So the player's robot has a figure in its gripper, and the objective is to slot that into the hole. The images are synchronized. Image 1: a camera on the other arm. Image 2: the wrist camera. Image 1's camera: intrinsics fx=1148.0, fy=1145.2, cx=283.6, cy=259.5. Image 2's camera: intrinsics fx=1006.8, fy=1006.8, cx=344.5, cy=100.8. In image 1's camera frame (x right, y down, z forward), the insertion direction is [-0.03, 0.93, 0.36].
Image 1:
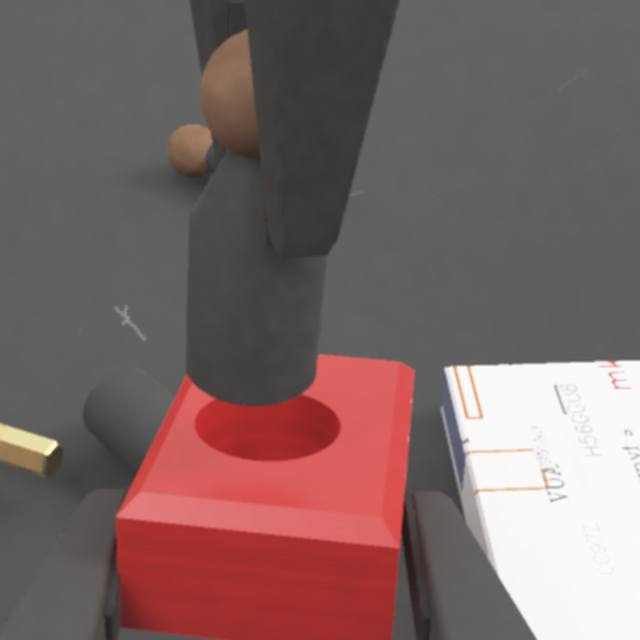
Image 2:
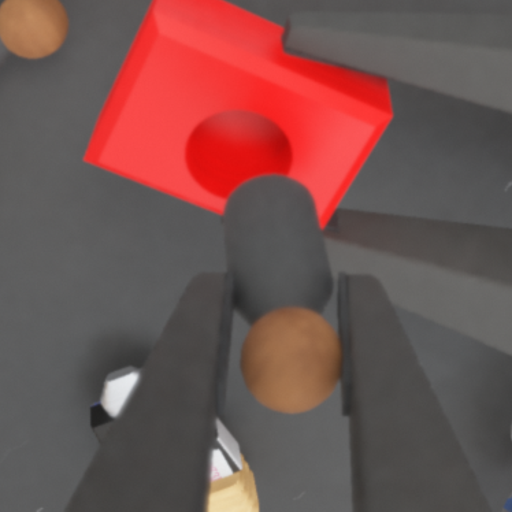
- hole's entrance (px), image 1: [267, 423]
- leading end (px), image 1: [251, 371]
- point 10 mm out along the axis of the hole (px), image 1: [269, 345]
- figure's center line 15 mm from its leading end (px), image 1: [258, 248]
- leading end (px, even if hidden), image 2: [269, 211]
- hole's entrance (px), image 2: [238, 156]
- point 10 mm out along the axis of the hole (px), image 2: [235, 192]
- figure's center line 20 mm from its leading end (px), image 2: [282, 298]
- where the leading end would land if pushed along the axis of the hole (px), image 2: [271, 176]
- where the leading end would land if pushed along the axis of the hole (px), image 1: [249, 449]

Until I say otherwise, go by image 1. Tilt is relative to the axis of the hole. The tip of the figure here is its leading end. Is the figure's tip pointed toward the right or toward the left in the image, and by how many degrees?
Toward the left, 2°

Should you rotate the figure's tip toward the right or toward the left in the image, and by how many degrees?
Toward the right, 2°

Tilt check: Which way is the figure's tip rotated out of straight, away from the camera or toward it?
The tip is rotated 6° away from the camera.

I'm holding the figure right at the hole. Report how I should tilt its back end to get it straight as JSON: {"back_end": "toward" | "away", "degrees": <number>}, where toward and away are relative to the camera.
{"back_end": "away", "degrees": 6}

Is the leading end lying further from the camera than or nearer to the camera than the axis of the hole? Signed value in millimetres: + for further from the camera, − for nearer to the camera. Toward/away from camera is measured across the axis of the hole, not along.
-6.0

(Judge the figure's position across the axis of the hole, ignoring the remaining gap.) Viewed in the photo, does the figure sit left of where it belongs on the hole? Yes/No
Yes

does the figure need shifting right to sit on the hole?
yes

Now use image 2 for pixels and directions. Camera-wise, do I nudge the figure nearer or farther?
nearer

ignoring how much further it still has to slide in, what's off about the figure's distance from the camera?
it's too far
